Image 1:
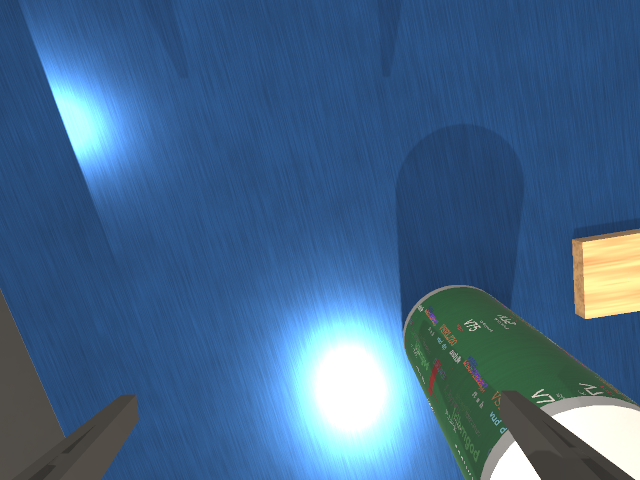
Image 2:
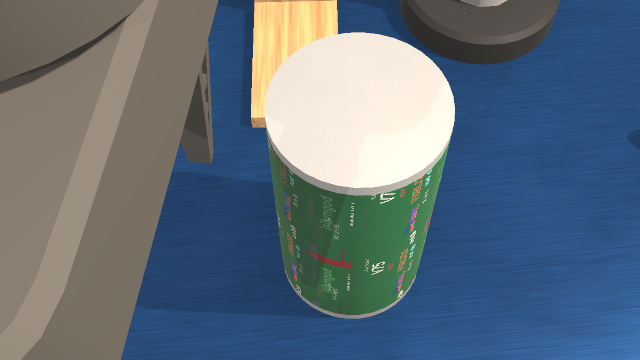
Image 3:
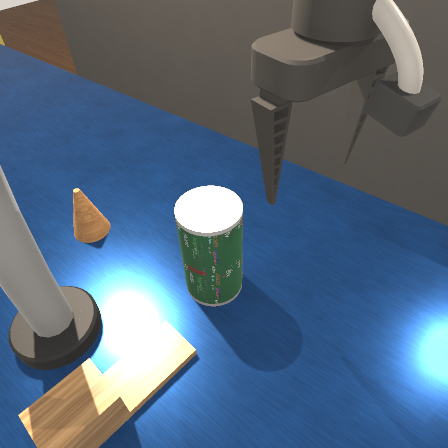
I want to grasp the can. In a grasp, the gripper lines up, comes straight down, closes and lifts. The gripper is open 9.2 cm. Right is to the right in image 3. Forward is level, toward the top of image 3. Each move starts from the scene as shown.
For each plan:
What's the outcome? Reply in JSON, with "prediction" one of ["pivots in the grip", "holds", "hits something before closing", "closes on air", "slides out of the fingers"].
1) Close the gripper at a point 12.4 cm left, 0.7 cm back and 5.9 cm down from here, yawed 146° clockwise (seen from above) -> {"prediction": "slides out of the fingers"}
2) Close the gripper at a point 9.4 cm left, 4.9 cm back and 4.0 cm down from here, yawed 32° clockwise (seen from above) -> {"prediction": "slides out of the fingers"}
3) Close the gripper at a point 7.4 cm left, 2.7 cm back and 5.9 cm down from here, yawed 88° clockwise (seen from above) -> {"prediction": "hits something before closing"}
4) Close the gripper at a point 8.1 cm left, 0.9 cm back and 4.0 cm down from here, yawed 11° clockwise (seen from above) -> {"prediction": "hits something before closing"}
